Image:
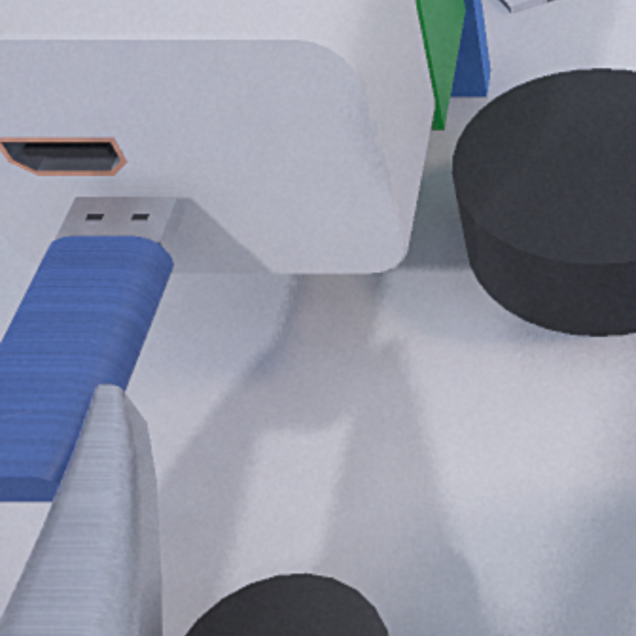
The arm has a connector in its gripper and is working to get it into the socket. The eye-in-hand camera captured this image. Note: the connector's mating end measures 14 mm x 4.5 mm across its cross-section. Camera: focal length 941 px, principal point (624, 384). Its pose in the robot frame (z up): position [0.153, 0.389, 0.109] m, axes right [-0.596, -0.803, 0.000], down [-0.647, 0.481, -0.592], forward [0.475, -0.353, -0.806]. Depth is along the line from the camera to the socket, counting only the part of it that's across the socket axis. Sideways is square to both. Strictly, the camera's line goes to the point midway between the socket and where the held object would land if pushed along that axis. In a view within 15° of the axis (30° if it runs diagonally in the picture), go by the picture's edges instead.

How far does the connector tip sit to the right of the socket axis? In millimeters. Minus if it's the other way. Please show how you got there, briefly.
Tip at (134, 207), socket at (64, 156)
Gap along the axis ≈ 1.5 mm
Pushed straight in, it lands at (137, 200)
Its miss has a component of 84.3 px to the right
Scale that way ≈ 8.47 px/mm
Offset = 84.3 / 8.47 = 10.0 mm
So: 10.0
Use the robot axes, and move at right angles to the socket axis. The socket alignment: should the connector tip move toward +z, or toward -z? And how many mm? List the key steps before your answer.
Move to the right ≈ -10.0 mm, along [-0.46, -0.62, -0.63]
Move further from the camera ≈ -2.0 mm, along [0.38, 0.51, -0.77]
z: -10.0 × -0.63 + -2.0 × -0.77 = 7.8 mm
So: +z, 7.8 mm
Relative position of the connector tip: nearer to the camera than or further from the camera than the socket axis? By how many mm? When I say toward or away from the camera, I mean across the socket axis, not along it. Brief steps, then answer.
Tip at (134, 207), socket at (64, 156)
Gap along the axis ≈ 1.5 mm
Pushed straight in, it lands at (137, 200)
Its miss has a component of 9.4 px further from the camera
Scale that way ≈ 4.81 px/mm
Offset = 9.4 / 4.81 = 2.0 mm
So: Further, 2.0 mm
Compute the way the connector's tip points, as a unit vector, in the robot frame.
[0.80, -0.60, 0.00]
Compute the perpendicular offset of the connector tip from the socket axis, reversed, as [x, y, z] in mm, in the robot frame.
[3.8, 5.2, 7.8]
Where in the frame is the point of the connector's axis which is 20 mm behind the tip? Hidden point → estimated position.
(85, 317)
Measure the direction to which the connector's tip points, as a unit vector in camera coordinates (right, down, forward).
[0.00, -0.81, 0.59]
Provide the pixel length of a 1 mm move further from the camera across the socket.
5.0
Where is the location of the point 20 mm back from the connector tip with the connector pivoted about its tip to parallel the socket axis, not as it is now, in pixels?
(85, 317)
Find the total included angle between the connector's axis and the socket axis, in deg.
0°
